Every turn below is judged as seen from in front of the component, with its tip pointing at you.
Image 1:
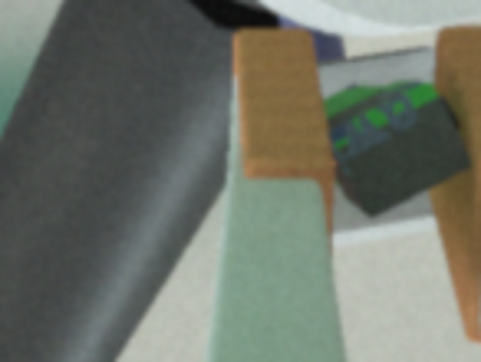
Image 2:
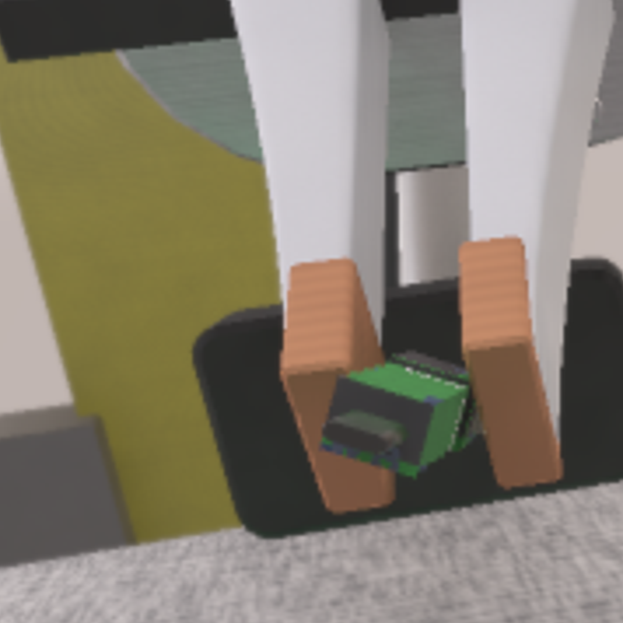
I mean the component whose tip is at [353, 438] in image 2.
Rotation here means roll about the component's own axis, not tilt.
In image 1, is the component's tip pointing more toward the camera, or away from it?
Away

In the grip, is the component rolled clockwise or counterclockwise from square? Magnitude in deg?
Clockwise, 26.0°
